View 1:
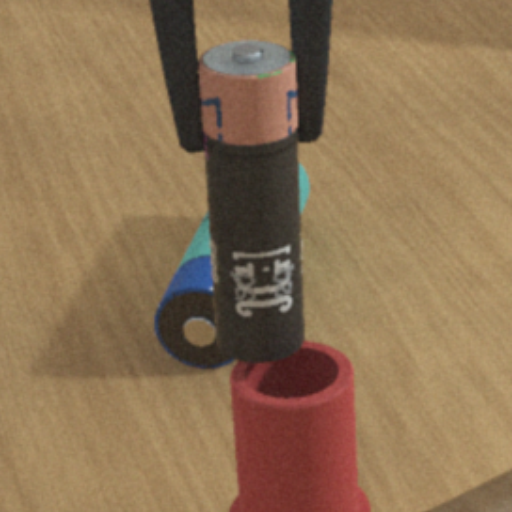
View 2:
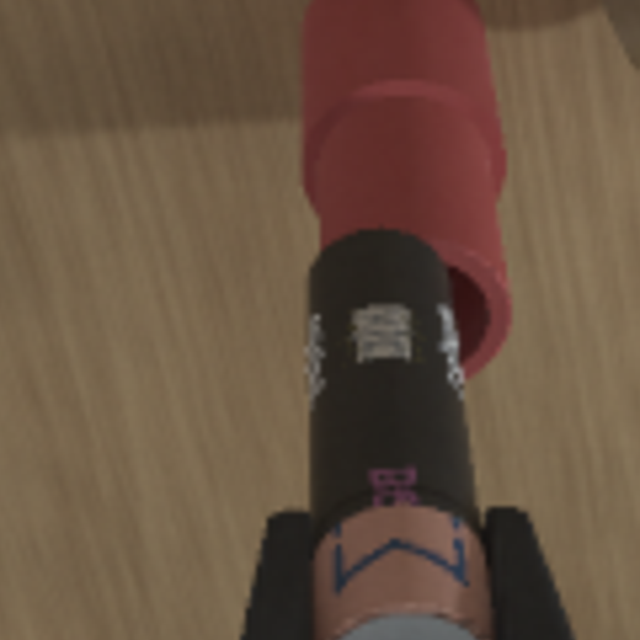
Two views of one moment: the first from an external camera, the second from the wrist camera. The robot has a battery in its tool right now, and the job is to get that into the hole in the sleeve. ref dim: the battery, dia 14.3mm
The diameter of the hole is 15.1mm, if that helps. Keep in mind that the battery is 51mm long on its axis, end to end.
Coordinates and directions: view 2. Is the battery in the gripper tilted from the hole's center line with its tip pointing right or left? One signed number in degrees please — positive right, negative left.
-1
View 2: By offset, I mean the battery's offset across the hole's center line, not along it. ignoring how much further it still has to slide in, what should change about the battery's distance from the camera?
make it farther
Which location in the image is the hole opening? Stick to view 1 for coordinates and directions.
(292, 372)
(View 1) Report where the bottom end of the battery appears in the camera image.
(260, 340)
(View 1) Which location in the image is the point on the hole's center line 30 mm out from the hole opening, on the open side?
(283, 207)
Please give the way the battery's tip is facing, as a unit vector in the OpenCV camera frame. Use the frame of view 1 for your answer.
[-0.03, 0.88, 0.47]
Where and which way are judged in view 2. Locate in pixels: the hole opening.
(416, 319)
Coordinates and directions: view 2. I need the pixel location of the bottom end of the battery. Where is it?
(377, 284)
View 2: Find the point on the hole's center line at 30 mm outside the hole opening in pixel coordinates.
(433, 527)
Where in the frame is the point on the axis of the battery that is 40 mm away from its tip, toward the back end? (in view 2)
(399, 580)
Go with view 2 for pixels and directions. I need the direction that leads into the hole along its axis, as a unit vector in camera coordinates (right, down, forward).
[-0.02, -0.47, 0.88]
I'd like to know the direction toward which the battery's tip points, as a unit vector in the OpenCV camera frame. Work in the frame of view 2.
[-0.03, -0.47, 0.88]
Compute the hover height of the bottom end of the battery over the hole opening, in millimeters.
2.6 mm
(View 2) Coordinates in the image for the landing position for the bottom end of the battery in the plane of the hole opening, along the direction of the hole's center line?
(376, 269)
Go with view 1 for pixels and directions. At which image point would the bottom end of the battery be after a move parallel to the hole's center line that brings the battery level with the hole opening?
(261, 354)
